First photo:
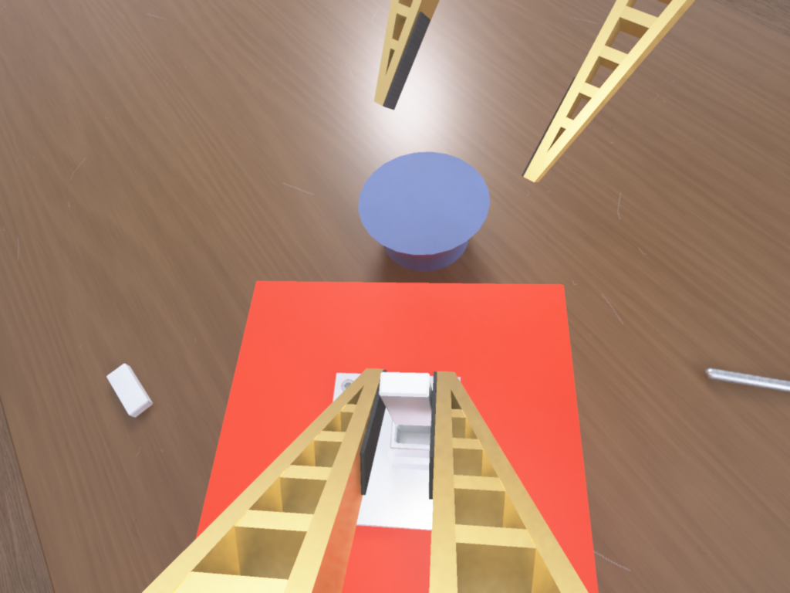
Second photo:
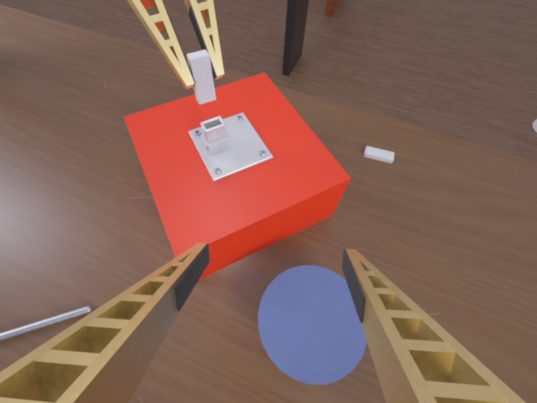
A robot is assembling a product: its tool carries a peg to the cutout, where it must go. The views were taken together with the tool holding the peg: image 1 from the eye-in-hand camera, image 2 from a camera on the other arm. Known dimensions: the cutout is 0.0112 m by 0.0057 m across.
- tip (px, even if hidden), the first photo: (415, 415)
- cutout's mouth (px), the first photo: (414, 433)
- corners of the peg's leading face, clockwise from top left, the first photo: (397, 407), (433, 408), (433, 424), (396, 423)
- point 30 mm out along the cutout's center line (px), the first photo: (408, 406)
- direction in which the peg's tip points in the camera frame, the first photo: [0.12, 0.46, 0.88]
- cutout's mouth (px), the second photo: (212, 123)
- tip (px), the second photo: (206, 100)
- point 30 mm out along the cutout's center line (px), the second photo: (204, 83)
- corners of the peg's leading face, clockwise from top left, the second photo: (197, 100), (212, 95), (215, 100), (200, 104)
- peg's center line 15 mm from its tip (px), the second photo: (202, 77)
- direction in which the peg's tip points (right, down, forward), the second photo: [-0.03, 0.51, 0.86]
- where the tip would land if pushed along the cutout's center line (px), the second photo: (211, 124)
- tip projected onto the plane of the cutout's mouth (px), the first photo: (418, 432)
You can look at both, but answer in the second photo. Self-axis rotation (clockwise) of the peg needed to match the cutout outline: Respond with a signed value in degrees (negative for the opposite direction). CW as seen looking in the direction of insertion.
0.0
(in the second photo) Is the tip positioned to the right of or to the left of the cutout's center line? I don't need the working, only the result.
left
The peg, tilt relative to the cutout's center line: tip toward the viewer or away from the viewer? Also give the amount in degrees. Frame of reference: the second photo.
1.2° toward
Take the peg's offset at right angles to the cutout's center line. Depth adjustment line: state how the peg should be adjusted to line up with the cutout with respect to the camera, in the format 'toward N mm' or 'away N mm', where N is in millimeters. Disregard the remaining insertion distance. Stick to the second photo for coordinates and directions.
away 1 mm
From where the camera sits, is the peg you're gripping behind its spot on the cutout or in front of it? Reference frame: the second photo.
In front
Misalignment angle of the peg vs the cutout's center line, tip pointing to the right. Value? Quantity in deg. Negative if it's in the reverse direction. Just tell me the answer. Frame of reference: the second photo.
-1.3
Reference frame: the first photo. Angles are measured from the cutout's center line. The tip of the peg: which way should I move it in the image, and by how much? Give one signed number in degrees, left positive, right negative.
1.6°
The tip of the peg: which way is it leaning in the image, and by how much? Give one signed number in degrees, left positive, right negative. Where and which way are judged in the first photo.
-1.6°
